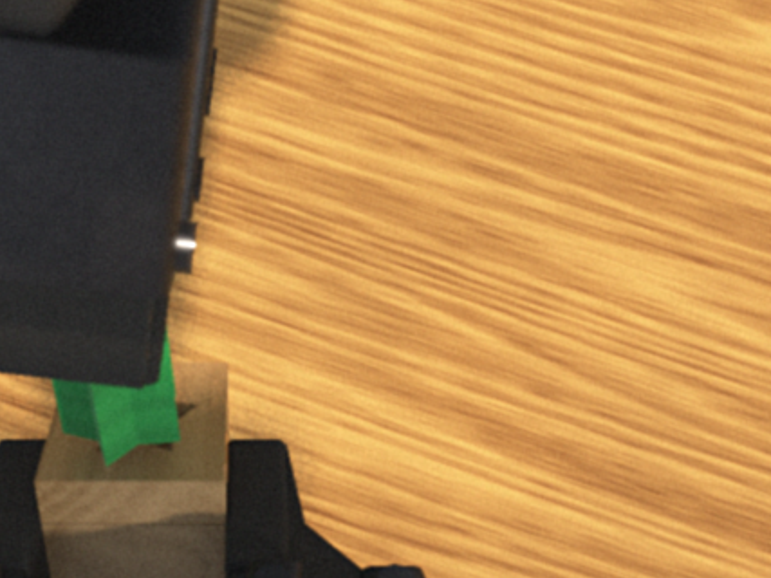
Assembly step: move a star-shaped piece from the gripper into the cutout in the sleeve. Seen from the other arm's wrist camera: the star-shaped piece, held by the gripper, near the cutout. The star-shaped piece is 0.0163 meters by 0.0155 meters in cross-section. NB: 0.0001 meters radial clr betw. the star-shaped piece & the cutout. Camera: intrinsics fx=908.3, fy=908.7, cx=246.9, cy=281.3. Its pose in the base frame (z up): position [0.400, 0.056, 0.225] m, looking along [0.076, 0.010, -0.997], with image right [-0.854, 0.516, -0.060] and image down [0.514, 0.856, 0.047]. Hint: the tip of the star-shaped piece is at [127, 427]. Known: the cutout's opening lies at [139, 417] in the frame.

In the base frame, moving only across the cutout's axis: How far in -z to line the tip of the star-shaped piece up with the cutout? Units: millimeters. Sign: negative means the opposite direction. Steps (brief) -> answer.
Move right ≈ 1.7 mm, along [-0.88, 0.44, -0.20]
Move away from the camera ≈ 4.8 mm, along [-0.07, -0.52, -0.85]
z: 1.7 × -0.2 + 4.8 × -0.85 = -4.4 mm
So: +4.4
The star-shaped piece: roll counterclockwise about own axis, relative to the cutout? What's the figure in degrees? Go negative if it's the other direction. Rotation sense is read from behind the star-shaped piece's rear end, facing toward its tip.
+25
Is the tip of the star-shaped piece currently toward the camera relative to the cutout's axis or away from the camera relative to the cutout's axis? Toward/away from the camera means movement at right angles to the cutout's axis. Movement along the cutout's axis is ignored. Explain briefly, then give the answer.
Tip at [127, 427], cutout at [139, 417]
Gap along the axis ≈ 2.4 mm
Pushed straight in, it lands at [128, 441]
Its miss has a component of 22.9 px toward the camera
Scale that way ≈ 4.78 px/mm
Offset = 22.9 / 4.78 = 4.8 mm
So: toward
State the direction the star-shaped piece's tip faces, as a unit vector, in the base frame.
[0.42, 0.79, -0.45]
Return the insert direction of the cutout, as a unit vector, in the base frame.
[0.48, 0.73, -0.49]
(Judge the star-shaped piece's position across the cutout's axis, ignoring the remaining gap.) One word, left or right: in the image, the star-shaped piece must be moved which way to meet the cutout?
right
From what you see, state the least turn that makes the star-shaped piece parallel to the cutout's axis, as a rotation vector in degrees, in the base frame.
[-3, 0, -4]
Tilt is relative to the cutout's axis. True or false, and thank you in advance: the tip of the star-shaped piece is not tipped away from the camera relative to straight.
True
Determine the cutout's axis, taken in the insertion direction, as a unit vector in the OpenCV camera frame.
[0.00, 0.85, 0.53]
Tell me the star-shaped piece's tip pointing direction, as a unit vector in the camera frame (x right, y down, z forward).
[0.07, 0.87, 0.49]
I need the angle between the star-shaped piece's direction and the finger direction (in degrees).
12
